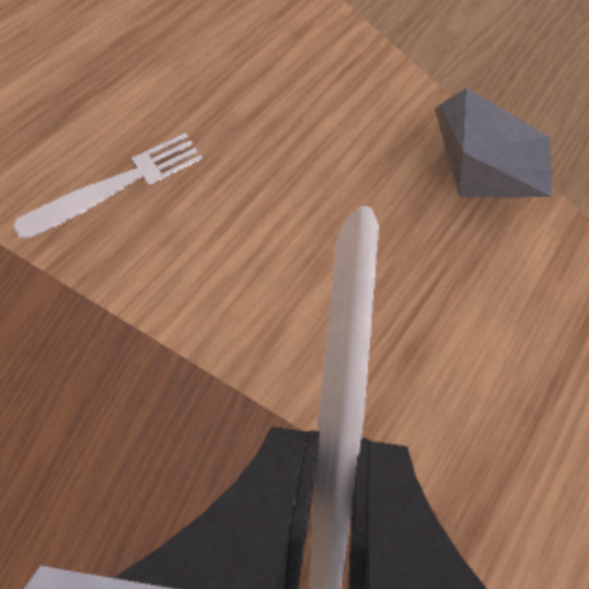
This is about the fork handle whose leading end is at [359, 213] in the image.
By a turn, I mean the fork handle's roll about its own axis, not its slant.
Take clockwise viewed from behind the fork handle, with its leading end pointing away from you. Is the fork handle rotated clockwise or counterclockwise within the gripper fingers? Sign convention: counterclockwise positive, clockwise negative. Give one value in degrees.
-24
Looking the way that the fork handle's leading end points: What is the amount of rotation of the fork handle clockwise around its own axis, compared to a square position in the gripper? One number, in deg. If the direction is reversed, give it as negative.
24
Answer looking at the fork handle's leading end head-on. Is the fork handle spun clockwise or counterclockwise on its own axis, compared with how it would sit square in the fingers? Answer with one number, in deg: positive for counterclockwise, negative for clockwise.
24
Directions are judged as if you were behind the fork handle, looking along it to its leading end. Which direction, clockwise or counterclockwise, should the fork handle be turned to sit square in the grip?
counterclockwise
